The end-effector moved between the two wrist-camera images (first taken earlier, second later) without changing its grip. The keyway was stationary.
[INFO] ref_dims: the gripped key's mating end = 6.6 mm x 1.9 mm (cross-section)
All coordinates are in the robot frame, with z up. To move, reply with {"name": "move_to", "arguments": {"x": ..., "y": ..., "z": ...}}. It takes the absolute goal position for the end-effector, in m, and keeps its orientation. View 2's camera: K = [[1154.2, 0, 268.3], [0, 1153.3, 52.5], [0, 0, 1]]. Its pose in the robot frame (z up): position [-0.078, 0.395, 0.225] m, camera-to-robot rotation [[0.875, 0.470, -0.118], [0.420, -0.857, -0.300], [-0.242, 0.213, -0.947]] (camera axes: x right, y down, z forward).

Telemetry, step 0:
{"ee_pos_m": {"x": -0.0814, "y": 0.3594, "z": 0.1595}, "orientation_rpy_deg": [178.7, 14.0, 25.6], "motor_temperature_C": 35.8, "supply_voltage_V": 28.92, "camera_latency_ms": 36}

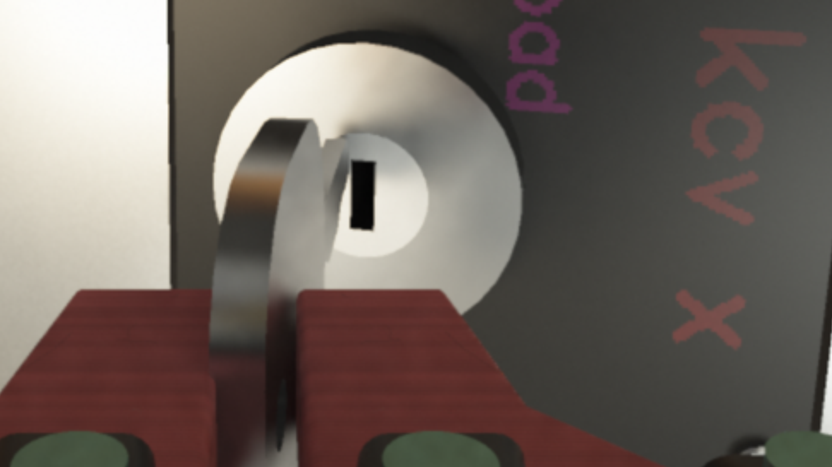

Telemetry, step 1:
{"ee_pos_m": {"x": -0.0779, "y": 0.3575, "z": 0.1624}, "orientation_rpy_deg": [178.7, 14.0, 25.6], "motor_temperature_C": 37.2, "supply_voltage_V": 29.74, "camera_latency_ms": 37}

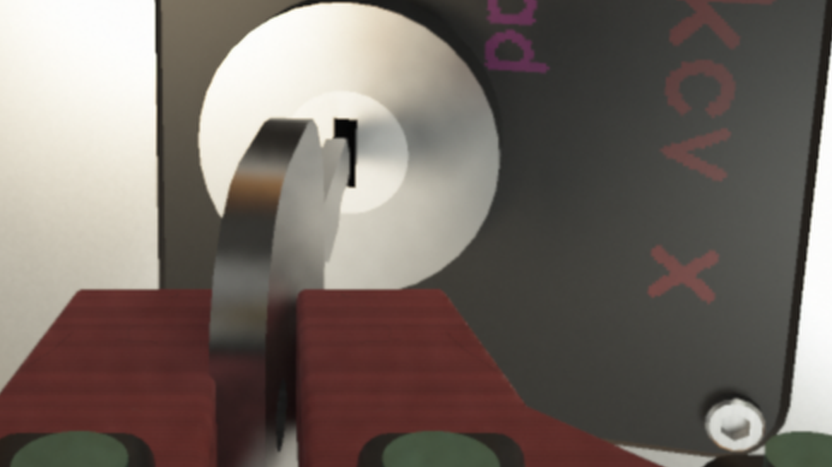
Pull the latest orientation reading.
[178.7, 14.0, 25.6]
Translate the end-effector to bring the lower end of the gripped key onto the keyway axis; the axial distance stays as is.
{"name": "move_to", "arguments": {"x": -0.0780, "y": 0.3576, "z": 0.1624}}
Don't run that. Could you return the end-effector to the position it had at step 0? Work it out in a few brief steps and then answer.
Now at {"x": -0.0779, "y": 0.3575, "z": 0.1624}
Move by {"x": -0.0035, "y": 0.0019, "z": -0.0029}
x: -0.0779 - 0.0035 = -0.0814
y: 0.3575 + 0.0019 = 0.3594
z: 0.1624 - 0.0029 = 0.1595
Final answer: {"name": "move_to", "arguments": {"x": -0.0814, "y": 0.3594, "z": 0.1595}}
